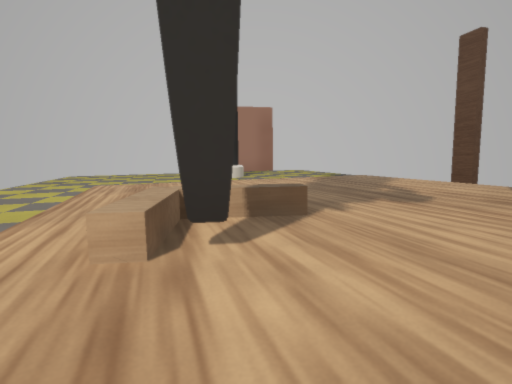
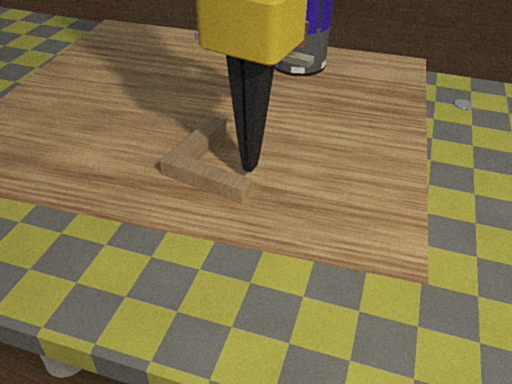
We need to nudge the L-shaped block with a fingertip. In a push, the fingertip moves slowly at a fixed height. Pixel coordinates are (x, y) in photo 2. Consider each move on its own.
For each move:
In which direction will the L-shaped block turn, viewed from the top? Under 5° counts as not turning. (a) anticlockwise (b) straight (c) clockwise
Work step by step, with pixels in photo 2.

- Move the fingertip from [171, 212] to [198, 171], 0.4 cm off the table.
Center of mass: [202, 160]
Looking along the push, its line passes 0.1 cm right of the center of mass.
That leaves almost no lever to turn it.
Answer: b

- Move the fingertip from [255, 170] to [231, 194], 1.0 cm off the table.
Center of mass: [202, 160]
Looking along the push, its line passes 5.3 cm left of the center of mass.
Pushing on the left turns it clockwise.
Answer: c

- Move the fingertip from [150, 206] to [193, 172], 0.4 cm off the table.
Center of mass: [202, 160]
The line of the push goes through the center of mass.
That leaves almost no lever to turn it.
Answer: b
